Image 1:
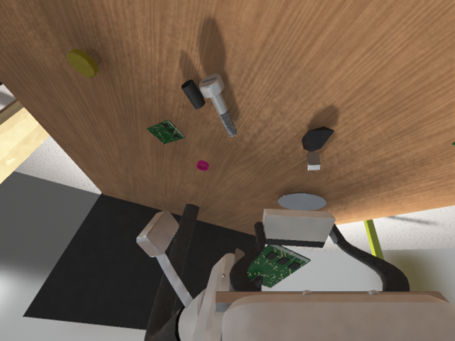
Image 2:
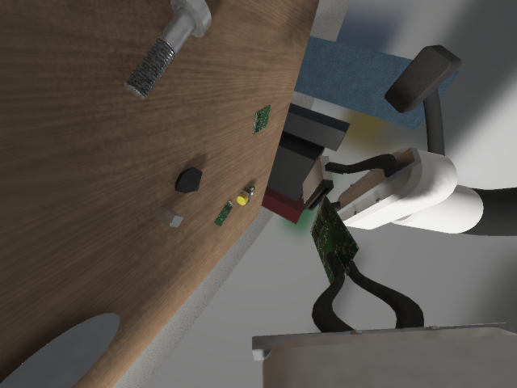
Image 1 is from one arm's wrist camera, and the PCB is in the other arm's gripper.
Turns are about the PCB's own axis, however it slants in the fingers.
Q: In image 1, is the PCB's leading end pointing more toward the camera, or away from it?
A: Toward

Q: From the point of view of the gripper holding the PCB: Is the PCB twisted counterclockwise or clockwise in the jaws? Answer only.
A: Clockwise

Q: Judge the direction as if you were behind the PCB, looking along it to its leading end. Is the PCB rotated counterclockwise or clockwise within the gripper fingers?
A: Clockwise
